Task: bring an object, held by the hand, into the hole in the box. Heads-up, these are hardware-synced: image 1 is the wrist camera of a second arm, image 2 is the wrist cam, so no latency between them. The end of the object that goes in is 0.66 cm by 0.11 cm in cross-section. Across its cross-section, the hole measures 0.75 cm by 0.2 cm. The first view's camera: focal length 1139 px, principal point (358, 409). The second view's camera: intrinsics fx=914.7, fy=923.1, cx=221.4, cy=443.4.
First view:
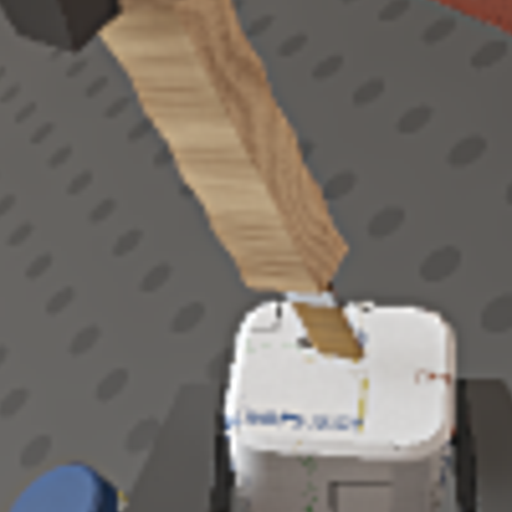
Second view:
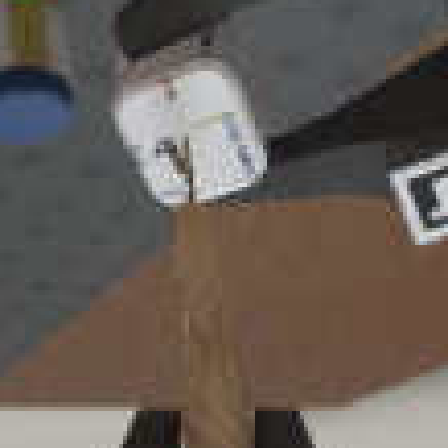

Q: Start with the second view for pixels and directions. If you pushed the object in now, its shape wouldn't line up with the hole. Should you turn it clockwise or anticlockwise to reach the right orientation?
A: Turn it anticlockwise.
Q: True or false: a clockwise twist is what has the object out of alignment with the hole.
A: True
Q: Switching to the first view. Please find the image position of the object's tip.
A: (341, 354)
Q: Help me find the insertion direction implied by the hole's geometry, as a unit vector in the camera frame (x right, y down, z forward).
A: [0.00, 0.60, 0.80]
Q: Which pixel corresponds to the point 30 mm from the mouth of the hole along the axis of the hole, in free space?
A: (322, 138)
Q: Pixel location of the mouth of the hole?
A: (329, 343)
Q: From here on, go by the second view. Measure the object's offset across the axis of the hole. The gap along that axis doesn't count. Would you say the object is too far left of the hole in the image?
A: No
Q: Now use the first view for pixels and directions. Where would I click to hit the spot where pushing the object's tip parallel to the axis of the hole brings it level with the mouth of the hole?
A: (341, 361)
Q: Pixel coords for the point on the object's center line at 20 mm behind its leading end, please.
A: (275, 227)
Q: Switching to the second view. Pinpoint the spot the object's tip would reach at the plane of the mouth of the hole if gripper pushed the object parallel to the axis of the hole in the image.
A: (186, 144)
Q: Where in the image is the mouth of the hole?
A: (176, 157)
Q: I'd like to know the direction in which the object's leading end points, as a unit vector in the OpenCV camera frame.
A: [-0.11, -0.93, 0.35]
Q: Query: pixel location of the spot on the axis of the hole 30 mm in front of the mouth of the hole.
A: (171, 272)
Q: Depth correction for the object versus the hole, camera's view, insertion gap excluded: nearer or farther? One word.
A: farther
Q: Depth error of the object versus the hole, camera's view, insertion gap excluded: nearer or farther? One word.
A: nearer
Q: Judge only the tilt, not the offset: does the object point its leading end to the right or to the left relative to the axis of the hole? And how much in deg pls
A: Left, 7 deg
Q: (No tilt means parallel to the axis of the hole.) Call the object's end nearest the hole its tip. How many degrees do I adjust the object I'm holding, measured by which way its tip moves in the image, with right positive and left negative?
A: 7°
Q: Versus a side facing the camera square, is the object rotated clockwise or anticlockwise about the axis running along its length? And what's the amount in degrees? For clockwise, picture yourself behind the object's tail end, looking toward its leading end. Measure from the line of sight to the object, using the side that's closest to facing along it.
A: Hard to tell from this view: probably between 29 deg clockwise and 1 deg anticlockwise. A closer look or another angle would help.
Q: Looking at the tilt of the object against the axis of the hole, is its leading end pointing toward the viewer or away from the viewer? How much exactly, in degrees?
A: Toward, 18 deg
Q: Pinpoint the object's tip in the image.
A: (186, 149)
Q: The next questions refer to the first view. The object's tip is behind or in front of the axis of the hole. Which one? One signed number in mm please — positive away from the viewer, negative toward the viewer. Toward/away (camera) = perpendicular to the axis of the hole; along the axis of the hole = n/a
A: -2.8
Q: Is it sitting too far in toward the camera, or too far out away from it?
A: Too far in toward the camera
